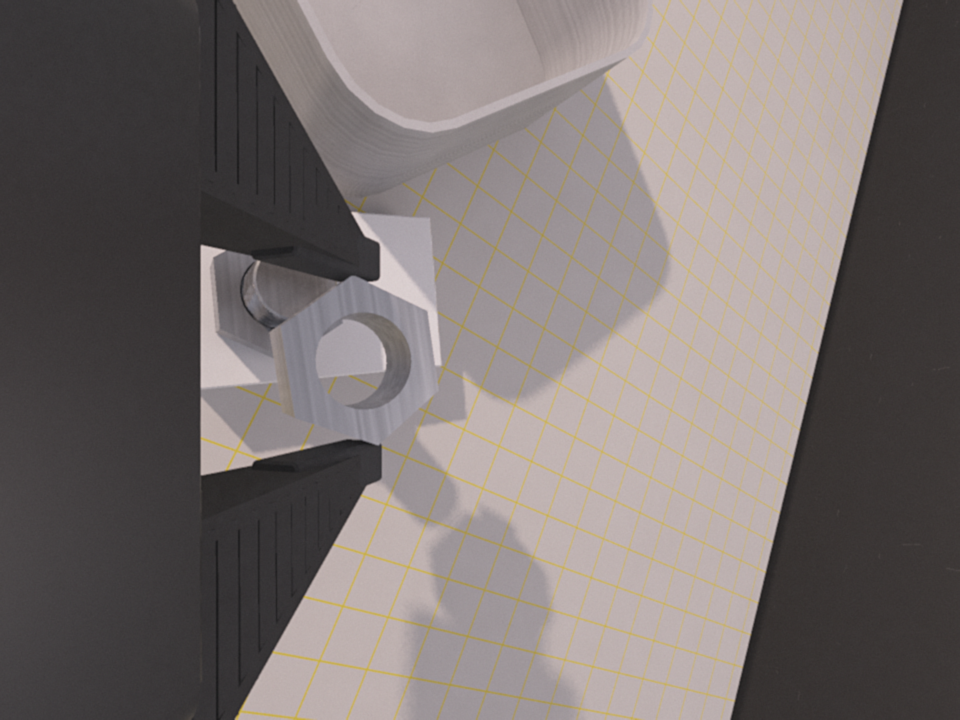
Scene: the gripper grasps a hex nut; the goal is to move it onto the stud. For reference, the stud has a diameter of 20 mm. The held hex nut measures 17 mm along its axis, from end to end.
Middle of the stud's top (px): (297, 281)
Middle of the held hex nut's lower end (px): (345, 362)
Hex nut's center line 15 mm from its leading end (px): (363, 361)
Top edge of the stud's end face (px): (297, 243)
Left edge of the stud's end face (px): (256, 277)
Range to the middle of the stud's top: 13.1 cm
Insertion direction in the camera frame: [-0.51, 0.01, 0.86]
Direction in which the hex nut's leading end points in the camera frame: [-0.49, 0.02, 0.87]
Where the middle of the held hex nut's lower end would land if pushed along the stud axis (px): (341, 362)
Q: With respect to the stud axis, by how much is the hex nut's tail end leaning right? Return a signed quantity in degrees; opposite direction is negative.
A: -1
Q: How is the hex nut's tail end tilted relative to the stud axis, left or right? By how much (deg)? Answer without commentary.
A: Left, 1°
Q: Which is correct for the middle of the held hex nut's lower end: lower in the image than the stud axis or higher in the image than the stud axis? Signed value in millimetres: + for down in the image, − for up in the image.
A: +19
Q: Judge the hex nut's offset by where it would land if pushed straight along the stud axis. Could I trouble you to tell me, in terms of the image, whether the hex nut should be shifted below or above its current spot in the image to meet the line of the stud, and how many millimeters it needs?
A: Above, 19 mm
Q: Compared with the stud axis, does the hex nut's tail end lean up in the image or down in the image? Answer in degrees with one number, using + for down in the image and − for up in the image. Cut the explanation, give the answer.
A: 0
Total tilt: 1°
